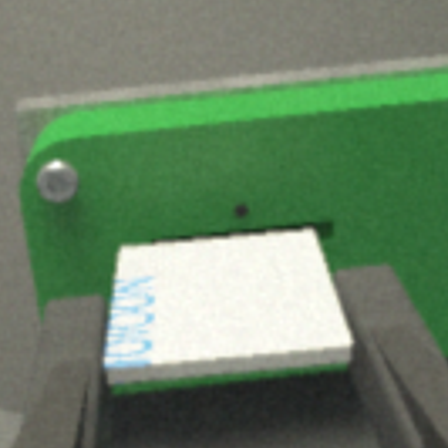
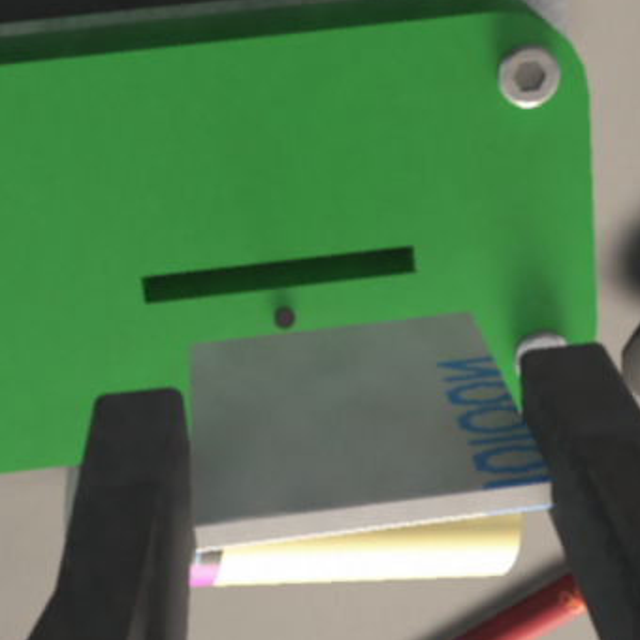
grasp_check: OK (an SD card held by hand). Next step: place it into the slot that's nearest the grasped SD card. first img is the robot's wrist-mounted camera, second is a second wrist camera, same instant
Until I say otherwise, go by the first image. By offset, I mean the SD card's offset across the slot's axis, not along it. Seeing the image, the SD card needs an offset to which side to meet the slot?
The right

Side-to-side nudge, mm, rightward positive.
3.5 mm

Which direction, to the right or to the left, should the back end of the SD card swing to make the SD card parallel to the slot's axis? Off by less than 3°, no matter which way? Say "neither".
neither

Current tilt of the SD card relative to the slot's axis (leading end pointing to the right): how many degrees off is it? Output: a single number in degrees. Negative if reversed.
+1

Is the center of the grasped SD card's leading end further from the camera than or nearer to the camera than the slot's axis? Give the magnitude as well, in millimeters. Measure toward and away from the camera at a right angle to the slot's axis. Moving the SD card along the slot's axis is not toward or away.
nearer, 3.2 mm

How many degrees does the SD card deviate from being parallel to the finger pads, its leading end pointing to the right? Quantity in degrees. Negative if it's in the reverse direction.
+2

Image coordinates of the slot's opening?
(243, 238)

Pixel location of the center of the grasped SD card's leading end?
(217, 246)

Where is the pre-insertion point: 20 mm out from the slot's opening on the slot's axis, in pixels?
(256, 298)

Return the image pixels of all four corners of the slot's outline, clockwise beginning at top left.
(151, 239), (333, 220), (334, 238), (153, 257)

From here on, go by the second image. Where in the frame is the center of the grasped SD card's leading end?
(331, 338)

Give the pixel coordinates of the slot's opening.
(279, 274)

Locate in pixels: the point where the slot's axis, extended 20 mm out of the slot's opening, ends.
(289, 359)

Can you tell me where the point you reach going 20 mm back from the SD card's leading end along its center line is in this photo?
(355, 438)

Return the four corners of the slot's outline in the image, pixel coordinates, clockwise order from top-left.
(140, 276), (413, 245), (415, 272), (144, 304)

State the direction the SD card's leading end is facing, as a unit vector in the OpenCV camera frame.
[-0.11, -0.38, 0.92]

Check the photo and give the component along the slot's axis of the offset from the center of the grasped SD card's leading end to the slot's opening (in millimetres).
9.4 mm

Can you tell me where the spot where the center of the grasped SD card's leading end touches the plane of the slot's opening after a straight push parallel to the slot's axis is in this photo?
(323, 299)

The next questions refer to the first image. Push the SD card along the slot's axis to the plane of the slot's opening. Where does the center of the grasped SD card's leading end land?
(213, 221)
